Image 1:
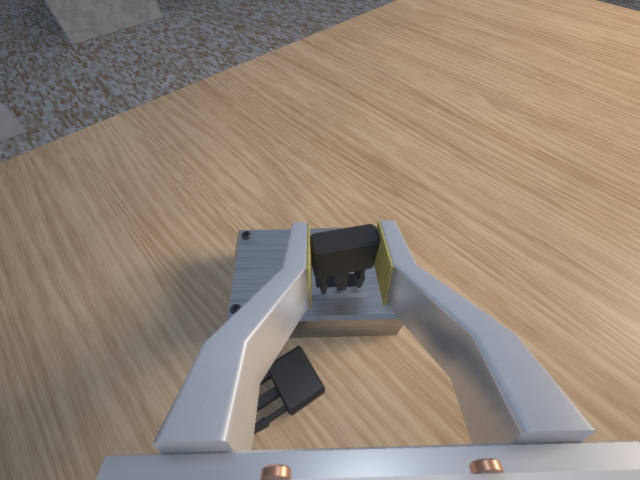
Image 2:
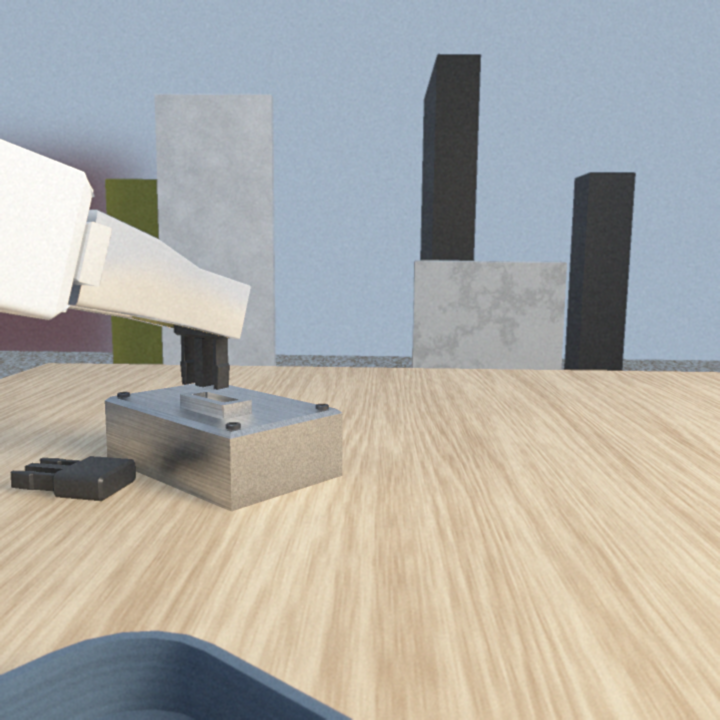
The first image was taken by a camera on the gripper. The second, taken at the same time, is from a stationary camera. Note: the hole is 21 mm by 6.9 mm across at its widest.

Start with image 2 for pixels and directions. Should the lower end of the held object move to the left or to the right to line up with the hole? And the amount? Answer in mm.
right, 3.5 mm
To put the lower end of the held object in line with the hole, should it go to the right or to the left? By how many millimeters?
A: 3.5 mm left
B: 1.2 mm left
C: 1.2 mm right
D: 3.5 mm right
D
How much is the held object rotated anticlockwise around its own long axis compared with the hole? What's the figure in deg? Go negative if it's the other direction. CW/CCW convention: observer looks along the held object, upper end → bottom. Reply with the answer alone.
10
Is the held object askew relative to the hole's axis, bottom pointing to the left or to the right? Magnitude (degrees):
0°
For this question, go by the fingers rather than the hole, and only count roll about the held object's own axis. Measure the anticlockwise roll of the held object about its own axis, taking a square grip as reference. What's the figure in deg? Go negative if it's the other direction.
10
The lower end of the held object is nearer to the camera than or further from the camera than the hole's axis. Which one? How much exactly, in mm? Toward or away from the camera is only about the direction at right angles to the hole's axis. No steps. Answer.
nearer, 3.5 mm
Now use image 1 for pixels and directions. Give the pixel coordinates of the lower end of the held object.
[340, 285]
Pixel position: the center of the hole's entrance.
[337, 280]
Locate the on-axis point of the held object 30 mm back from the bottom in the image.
[344, 248]
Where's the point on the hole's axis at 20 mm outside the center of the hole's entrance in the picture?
[339, 258]
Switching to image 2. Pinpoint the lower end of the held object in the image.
[205, 385]
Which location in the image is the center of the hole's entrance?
[215, 396]
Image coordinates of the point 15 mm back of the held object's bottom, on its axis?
[204, 345]
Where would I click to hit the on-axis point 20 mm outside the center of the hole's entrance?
[213, 343]
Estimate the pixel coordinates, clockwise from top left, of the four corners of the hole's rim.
[191, 394], [206, 391], [240, 399], [224, 402]
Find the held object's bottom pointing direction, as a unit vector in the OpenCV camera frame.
[-0.01, 0.99, 0.15]
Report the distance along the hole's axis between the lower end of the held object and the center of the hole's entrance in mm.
5.0 mm
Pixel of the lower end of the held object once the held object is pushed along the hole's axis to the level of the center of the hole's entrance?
[205, 399]
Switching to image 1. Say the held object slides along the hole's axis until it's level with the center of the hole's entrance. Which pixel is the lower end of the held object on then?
[339, 289]
